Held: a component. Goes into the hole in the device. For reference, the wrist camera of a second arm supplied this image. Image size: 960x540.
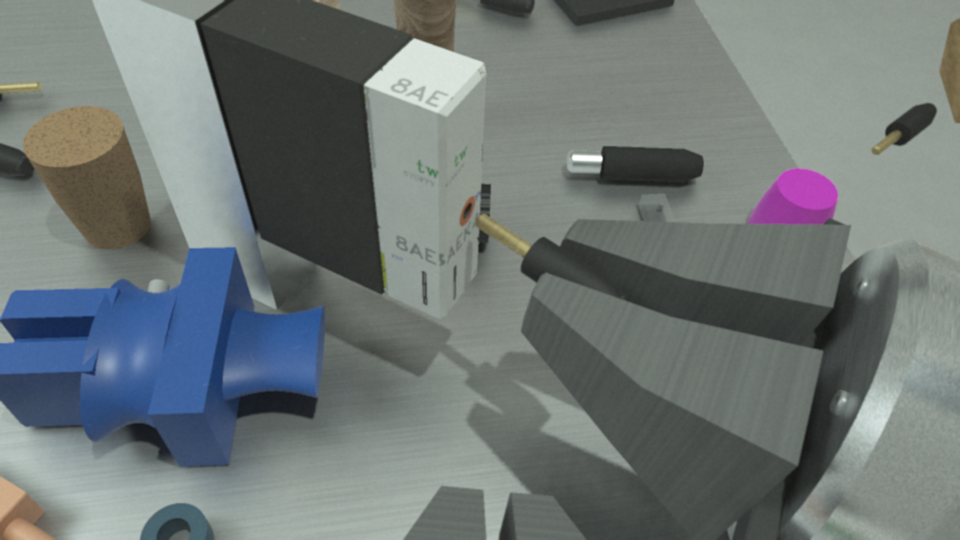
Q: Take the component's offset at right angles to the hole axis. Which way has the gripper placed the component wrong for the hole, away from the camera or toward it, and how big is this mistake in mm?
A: Away from the camera, 4.0 mm.
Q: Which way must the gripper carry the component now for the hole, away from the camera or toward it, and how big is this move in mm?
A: Toward the camera, 4.0 mm.
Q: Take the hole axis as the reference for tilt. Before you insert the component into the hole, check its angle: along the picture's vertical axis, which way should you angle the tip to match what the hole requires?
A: Down
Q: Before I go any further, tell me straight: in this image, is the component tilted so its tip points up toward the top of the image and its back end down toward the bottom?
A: Yes
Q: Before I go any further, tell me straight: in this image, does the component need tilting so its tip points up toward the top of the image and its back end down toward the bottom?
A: No
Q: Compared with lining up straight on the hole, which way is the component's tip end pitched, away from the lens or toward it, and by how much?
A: Away from the lens, 7°
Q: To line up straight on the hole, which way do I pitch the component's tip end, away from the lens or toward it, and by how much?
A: Toward the lens, 7°
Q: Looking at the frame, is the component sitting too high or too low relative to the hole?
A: Too low
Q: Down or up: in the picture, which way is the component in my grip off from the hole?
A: down
